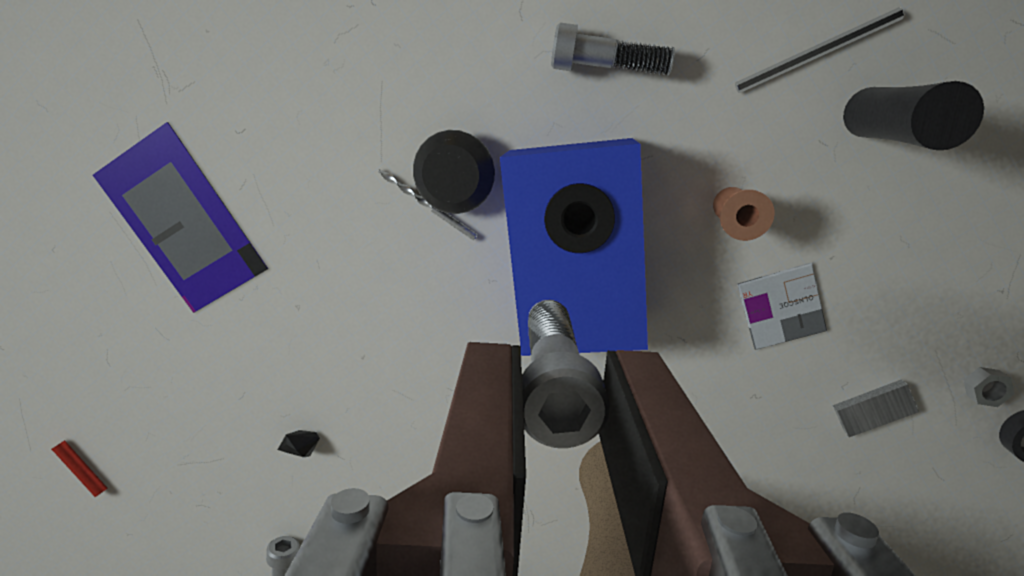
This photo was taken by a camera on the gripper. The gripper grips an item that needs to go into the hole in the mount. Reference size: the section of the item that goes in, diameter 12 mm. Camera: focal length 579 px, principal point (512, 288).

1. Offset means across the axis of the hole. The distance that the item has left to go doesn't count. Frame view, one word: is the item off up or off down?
down
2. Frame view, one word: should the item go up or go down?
up
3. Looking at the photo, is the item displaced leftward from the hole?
Yes
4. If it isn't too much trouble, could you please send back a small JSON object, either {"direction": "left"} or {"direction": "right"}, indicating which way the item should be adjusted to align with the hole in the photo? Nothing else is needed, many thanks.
{"direction": "right"}
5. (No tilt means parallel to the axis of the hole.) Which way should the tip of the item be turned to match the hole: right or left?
Right
